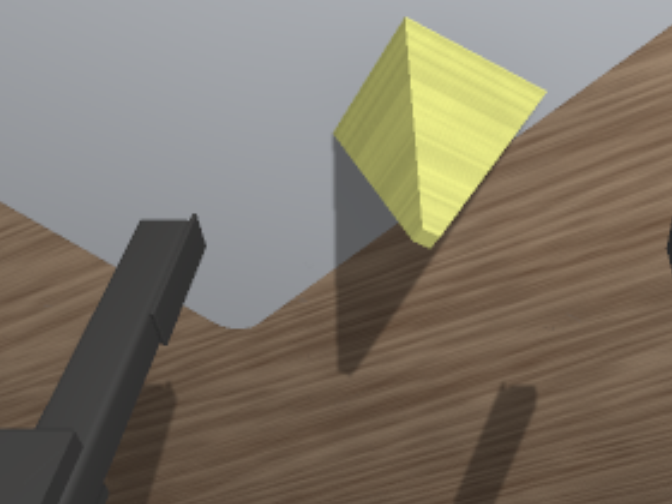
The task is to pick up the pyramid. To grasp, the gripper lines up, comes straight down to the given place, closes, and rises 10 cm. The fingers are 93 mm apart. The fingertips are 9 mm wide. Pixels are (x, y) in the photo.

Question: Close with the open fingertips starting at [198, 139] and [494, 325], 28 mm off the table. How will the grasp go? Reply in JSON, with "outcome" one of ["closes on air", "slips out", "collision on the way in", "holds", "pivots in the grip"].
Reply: {"outcome": "closes on air"}
